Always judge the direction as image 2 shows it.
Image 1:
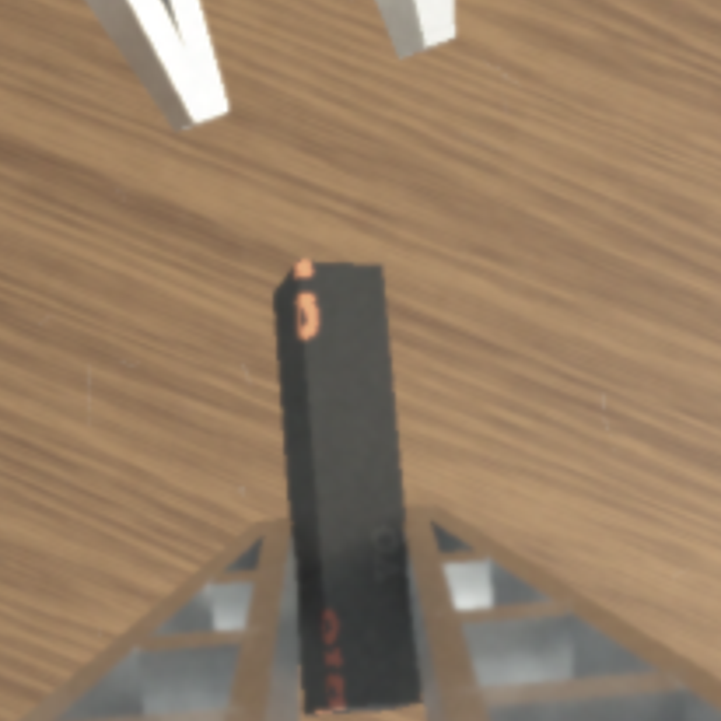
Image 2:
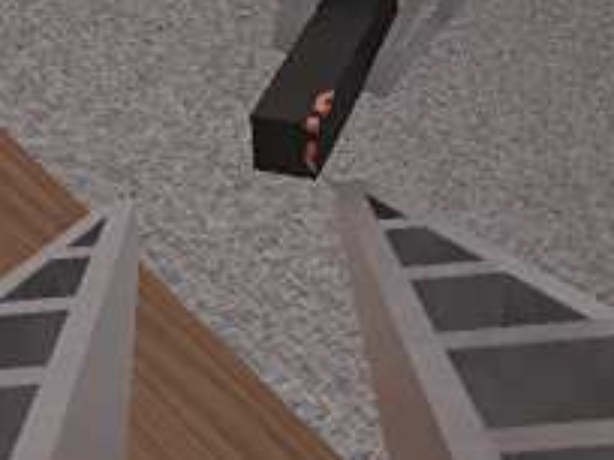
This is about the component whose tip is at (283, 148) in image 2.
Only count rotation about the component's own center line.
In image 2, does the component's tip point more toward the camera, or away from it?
toward
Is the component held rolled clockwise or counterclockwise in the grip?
counterclockwise
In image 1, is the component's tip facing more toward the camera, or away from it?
away
